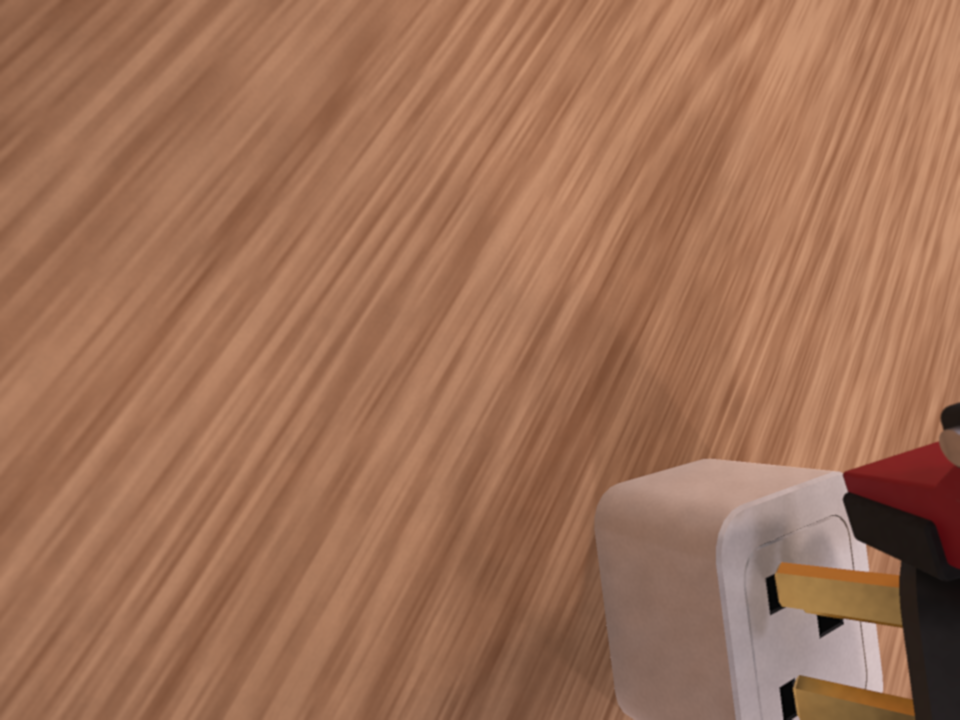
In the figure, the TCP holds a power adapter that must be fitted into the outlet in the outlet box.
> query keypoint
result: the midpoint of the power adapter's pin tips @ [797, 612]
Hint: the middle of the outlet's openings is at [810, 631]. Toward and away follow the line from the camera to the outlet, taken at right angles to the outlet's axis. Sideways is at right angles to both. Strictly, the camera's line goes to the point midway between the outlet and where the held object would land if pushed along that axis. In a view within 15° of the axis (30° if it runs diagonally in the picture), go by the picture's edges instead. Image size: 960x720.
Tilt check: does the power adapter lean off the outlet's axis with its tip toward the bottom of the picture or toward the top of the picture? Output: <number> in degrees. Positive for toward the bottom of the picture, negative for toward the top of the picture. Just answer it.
10

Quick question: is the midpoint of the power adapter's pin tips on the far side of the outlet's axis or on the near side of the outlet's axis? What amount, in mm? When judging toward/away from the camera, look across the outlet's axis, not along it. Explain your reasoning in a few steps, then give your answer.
Tip at [797, 612], outlet at [810, 631]
Gap along the axis ≈ 5.3 mm
Pushed straight in, it lands at [772, 604]
Its miss has a component of 42.5 px to the near side
Scale that way ≈ 3.02 px/mm
Offset = 42.5 / 3.02 = 14.1 mm
Answer: 14.1 mm to the near side

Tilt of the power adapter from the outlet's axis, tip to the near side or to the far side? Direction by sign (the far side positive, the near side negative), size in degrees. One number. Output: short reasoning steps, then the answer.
If it were straight, the power adapter would be seen about 59° from end-on
It's seen about 78° from end-on
Its tail end leans 78 - 59 = 19° to the far side, so its tip points to the near side
Answer: -19

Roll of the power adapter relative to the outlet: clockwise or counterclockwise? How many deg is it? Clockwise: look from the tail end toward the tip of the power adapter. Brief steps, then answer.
Across its tip, its midline runs from [786, 543] to [808, 680]
Matched to the outlet, that would run from [788, 539] to [806, 685]
So it's rolled about 7° counterclockwise
Answer: 7° counterclockwise

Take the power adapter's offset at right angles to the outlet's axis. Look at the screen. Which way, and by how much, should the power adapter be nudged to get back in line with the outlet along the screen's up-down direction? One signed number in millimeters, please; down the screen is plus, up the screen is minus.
+2.7 mm

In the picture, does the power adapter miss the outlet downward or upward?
It misses upward in the picture.
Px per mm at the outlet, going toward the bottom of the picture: 5.0
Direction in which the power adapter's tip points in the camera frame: [-0.77, 0.09, 0.63]
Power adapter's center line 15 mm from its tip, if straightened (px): [882, 639]
